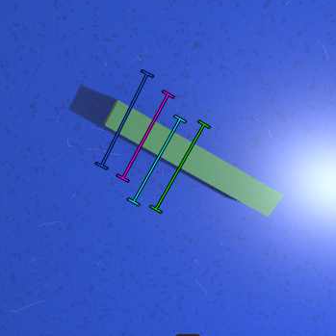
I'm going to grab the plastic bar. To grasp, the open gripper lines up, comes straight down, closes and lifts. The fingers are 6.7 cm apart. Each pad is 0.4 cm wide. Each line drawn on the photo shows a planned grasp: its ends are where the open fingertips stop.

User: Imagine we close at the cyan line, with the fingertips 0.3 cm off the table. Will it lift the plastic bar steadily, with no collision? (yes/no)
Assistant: yes
